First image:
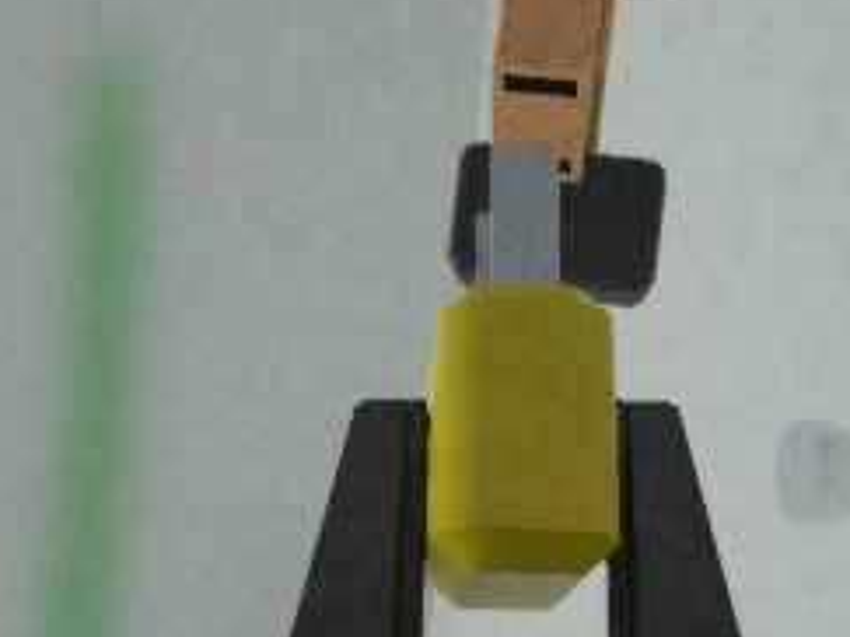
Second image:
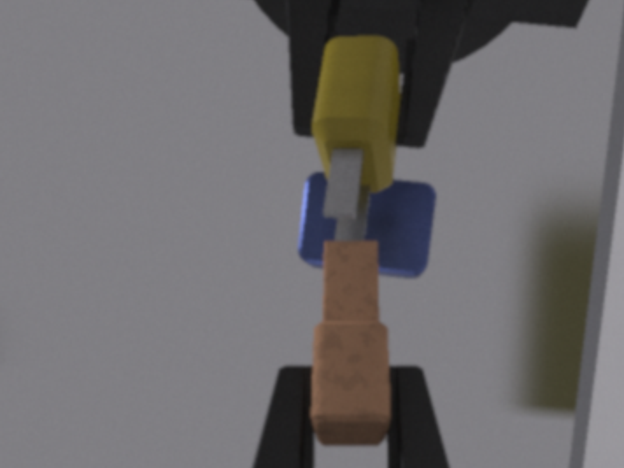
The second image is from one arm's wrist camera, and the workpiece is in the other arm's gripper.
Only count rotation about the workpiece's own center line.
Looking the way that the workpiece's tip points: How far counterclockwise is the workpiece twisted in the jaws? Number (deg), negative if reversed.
-8.0
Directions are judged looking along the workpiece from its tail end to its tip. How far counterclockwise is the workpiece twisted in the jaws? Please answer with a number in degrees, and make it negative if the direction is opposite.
-8.0
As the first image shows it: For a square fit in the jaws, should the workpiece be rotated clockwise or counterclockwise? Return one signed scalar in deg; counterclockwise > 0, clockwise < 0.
8.0
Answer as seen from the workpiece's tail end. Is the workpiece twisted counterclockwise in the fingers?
no
